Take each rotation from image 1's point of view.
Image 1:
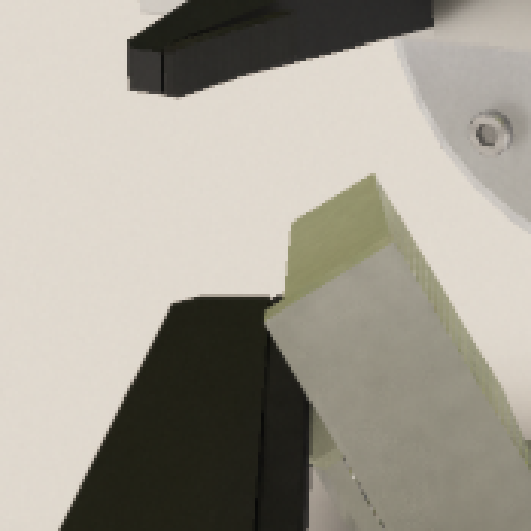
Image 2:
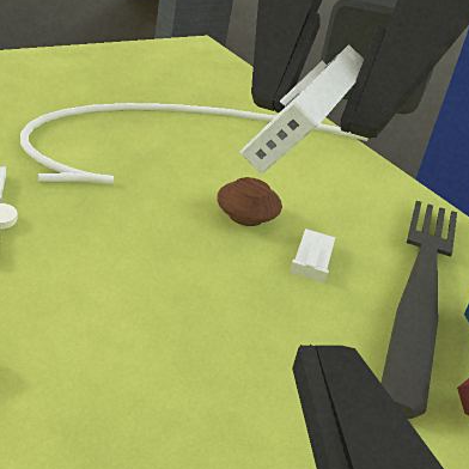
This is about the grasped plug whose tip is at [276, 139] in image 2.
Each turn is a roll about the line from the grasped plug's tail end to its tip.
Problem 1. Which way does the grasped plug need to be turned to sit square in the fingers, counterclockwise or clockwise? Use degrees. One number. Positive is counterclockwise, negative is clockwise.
-31

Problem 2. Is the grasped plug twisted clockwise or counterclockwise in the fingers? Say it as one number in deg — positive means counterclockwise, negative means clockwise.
31

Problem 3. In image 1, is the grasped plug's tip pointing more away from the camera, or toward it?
Away

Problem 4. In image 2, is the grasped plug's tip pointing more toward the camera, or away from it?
Toward
